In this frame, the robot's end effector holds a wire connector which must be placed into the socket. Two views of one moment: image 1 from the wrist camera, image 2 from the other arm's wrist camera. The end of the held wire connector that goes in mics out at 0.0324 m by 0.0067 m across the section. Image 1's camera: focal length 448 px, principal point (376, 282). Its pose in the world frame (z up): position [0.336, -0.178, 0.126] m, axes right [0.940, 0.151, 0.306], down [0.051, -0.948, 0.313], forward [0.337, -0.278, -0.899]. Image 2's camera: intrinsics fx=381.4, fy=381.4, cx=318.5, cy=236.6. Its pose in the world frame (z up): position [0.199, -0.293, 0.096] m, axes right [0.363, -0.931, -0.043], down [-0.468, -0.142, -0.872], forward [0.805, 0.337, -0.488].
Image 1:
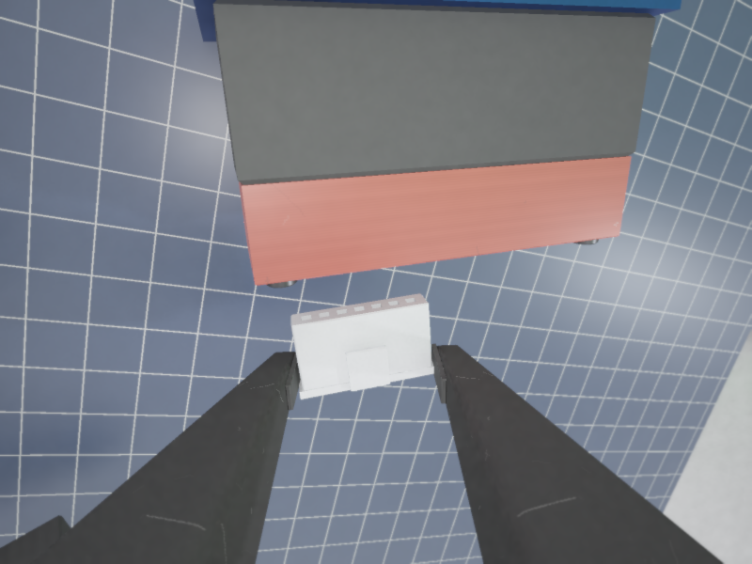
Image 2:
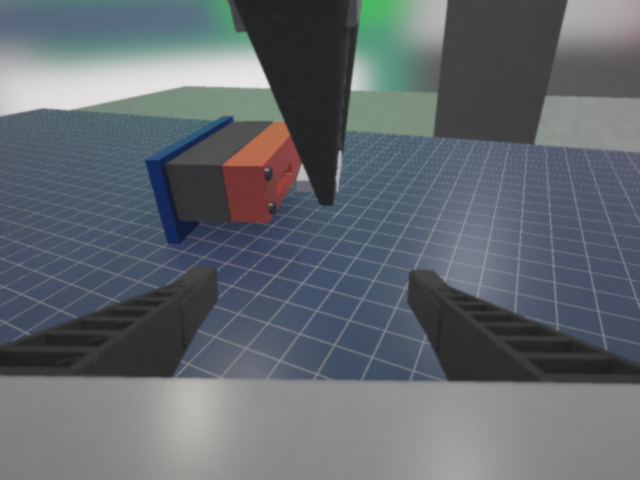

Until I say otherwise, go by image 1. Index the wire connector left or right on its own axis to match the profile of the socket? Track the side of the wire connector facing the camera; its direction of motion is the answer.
right
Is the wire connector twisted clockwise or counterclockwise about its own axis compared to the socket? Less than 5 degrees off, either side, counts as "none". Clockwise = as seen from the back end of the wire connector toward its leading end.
counterclockwise
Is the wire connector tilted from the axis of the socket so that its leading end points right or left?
left
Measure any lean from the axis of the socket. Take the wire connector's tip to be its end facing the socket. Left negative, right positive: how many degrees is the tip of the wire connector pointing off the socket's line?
-3°
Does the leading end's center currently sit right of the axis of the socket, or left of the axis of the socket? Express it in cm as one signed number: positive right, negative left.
-0.88
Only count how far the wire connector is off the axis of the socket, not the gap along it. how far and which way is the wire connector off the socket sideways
8.8 mm left
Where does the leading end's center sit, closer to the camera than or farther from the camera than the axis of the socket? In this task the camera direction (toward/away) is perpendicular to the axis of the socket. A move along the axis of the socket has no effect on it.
closer
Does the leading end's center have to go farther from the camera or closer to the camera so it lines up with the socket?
farther
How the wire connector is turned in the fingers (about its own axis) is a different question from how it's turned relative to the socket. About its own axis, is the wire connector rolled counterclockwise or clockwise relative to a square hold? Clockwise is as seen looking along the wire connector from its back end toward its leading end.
clockwise
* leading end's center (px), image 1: (359, 308)
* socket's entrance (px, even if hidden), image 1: (393, 243)
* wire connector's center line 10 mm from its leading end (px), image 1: (363, 345)
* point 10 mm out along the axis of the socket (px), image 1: (394, 280)
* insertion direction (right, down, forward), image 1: [-0.04, -0.94, -0.34]
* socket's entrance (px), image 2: (284, 177)
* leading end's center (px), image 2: (301, 171)
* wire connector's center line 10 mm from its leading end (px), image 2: (321, 171)
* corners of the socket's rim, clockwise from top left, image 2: (291, 161), (292, 173), (277, 195), (276, 182)
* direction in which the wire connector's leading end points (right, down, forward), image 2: [-0.99, -0.02, 0.12]
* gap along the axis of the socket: 1.27 cm
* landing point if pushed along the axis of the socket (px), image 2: (277, 170)
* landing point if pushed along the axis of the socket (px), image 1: (356, 257)
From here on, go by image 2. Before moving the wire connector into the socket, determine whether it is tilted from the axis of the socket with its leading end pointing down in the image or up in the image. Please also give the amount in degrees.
1 degree down
